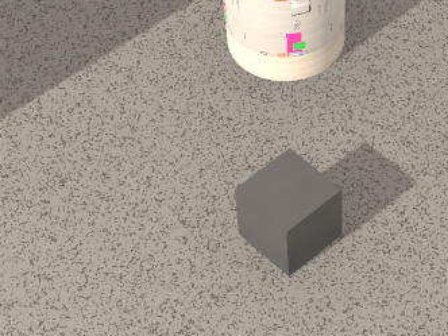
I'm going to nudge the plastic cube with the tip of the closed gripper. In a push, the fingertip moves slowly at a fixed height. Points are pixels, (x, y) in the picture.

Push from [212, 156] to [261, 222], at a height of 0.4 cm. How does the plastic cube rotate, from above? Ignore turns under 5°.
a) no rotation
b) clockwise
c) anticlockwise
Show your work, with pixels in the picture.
In the picture, it goes mostly down.
The center of mass is at [289, 212]. Projected to the push's height, it's at [290, 228].
The push's line passes left of the center of mass.
Pushing down, left of the center of mass, turns it counterclockwise.
Answer: c
